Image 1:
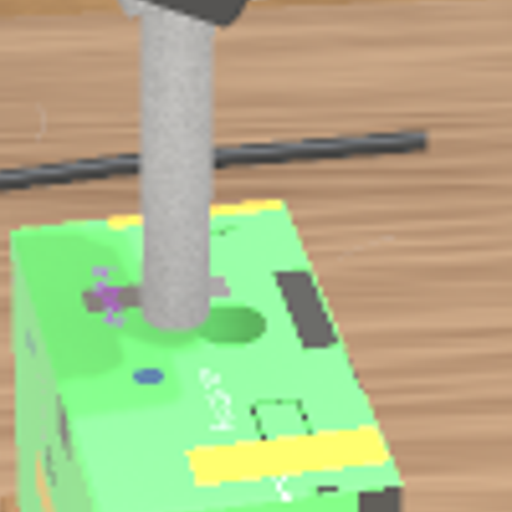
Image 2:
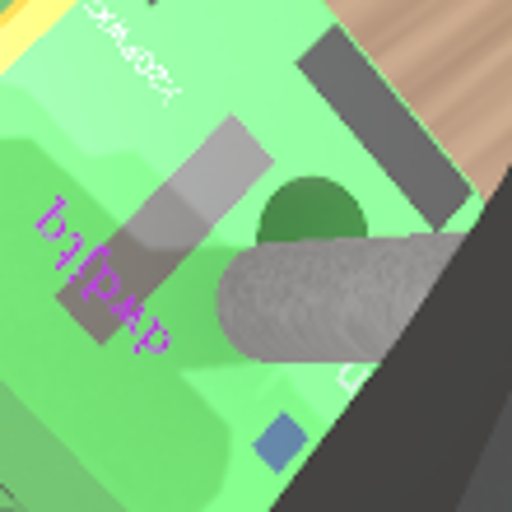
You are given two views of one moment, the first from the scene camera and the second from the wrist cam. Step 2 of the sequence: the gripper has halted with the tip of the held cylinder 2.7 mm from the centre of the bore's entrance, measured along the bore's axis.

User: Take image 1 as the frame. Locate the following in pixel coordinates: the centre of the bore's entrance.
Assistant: [230, 324]

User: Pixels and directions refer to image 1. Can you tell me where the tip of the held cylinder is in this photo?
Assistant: [175, 311]

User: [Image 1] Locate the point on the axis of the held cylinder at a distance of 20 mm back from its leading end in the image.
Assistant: [176, 170]

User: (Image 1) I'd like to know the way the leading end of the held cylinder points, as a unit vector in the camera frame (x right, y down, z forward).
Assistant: [0.01, 0.80, 0.60]

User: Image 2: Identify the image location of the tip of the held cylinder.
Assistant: [270, 302]

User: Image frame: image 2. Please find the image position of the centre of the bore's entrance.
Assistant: [313, 238]

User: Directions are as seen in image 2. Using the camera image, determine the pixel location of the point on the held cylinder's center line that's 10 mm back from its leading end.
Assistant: [352, 299]

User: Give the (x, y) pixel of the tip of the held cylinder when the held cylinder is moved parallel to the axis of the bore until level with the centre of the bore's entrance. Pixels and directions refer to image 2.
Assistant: [249, 303]

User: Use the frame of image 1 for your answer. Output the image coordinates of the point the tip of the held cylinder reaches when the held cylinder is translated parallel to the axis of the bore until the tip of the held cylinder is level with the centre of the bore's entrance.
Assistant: [175, 330]

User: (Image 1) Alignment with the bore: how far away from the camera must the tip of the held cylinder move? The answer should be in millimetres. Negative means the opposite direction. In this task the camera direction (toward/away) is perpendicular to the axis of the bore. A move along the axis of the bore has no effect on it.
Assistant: 1

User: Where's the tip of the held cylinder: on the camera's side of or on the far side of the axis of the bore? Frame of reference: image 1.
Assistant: camera's side

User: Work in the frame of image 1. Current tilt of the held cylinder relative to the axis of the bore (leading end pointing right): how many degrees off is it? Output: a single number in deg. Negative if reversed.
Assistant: 0

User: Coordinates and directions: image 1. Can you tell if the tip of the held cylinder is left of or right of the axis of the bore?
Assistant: left

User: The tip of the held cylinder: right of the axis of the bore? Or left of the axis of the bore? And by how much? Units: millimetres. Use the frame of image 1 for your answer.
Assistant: 7 mm left

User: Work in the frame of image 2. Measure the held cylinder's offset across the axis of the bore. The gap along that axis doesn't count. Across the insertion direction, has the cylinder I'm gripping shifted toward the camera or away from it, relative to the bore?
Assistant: It has shifted toward the camera.

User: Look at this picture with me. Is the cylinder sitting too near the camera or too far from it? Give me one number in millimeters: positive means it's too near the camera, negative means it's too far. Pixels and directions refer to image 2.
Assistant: +5 mm

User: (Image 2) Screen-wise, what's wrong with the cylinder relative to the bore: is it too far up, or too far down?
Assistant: It's too far down on the screen.
